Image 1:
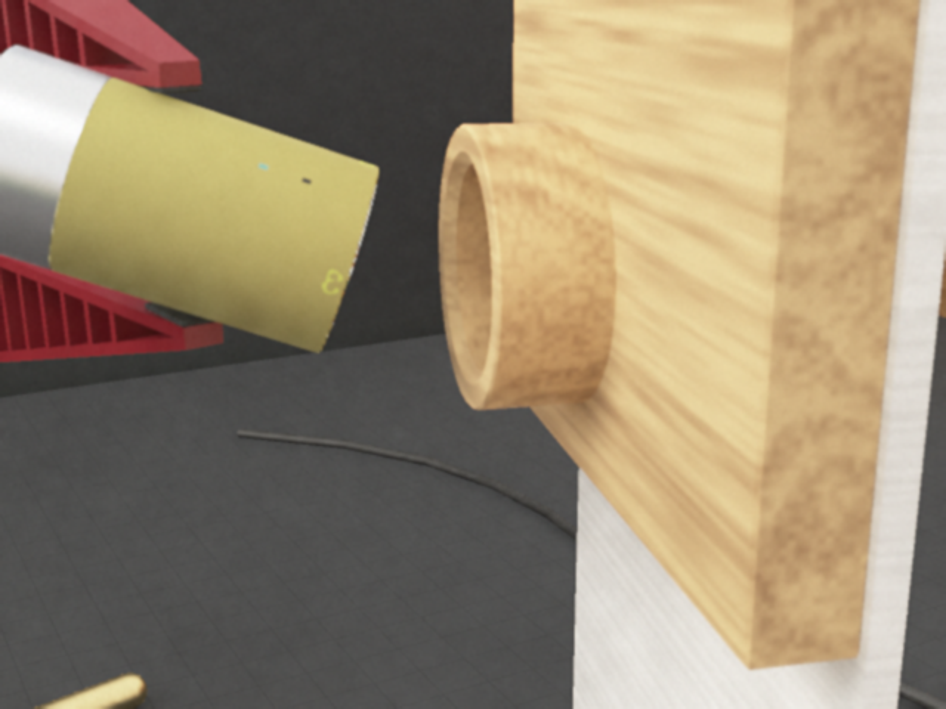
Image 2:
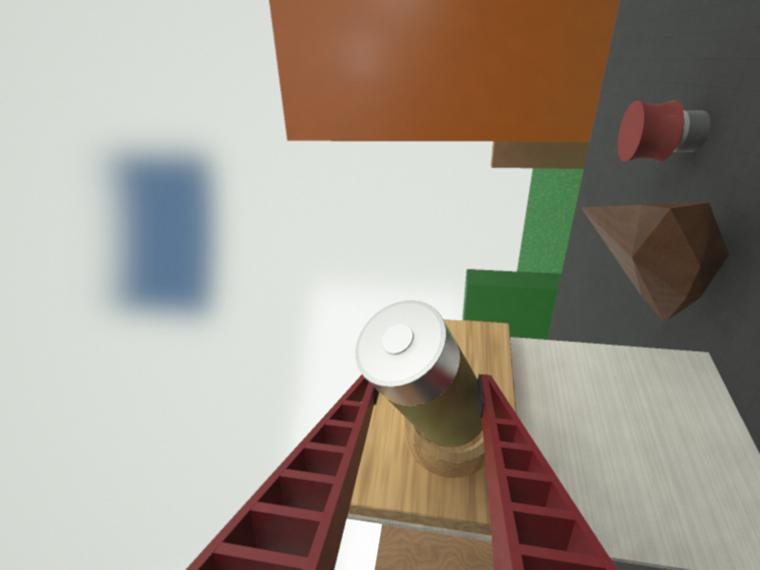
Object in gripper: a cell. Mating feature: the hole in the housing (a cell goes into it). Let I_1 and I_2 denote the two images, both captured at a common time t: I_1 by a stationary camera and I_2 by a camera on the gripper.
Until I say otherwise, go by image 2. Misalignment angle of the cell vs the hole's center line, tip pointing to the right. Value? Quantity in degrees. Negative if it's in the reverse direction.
18.9
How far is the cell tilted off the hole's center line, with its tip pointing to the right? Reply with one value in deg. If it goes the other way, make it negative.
18.9
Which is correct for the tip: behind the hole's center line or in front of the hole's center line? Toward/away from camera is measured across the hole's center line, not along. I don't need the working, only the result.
In front
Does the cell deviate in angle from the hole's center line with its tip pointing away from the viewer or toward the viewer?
Away
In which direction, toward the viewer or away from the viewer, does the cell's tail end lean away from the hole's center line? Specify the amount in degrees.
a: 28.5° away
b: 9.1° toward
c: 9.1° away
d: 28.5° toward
b
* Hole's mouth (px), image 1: [465, 268]
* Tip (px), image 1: [349, 261]
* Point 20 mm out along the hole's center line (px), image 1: [345, 274]
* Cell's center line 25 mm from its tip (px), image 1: [205, 214]
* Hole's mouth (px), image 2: [451, 413]
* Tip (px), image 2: [451, 409]
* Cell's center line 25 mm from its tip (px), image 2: [433, 385]
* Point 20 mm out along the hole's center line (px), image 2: [453, 391]
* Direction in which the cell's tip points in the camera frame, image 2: [0.41, 0.59, 0.69]
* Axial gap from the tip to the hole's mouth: 0.0184 m
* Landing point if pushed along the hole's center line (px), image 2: [449, 428]
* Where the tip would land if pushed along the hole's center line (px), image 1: [456, 256]
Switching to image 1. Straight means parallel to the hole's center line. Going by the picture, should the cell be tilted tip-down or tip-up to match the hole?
tip-up
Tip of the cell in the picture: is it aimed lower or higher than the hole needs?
lower
